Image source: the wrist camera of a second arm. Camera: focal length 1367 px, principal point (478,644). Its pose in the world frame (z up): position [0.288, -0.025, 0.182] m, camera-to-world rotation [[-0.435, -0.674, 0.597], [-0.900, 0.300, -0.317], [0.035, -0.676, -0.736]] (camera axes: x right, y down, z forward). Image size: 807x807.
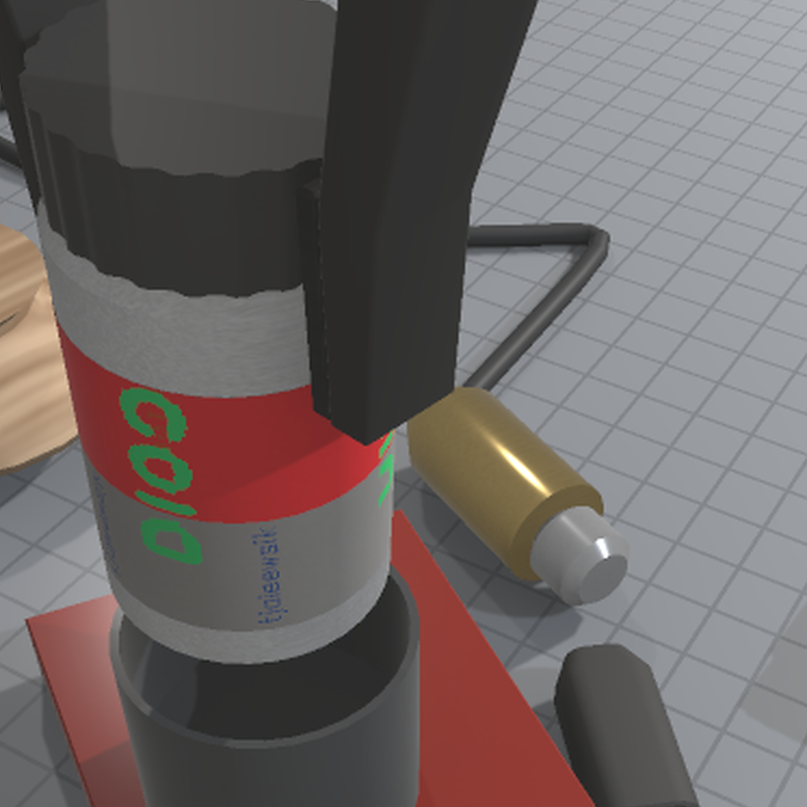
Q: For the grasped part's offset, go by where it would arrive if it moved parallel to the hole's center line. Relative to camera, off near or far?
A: Near

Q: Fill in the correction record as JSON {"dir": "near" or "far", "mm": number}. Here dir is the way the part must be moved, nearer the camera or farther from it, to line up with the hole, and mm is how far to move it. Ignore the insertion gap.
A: {"dir": "far", "mm": 1.0}

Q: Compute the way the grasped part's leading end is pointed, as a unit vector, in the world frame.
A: [0.08, 0.01, -1.00]

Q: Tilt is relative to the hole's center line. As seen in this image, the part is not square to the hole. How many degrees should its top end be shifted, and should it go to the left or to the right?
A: 2 degrees, to the left

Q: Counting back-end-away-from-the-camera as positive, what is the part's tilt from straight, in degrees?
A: -4 degrees

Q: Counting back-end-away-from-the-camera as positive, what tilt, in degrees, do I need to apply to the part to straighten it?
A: 4 degrees

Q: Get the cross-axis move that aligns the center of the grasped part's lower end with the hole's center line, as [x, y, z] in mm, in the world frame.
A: [0.8, -1.2, 0.0]

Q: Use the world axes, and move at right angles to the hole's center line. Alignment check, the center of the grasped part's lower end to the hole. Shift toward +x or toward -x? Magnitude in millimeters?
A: 0.8 mm +x
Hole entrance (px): (266,627)
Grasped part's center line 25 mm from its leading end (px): (239,413)
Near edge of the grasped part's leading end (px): (262,659)
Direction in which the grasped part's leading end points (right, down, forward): [-0.08, 0.63, 0.78]
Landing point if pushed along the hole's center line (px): (259,633)
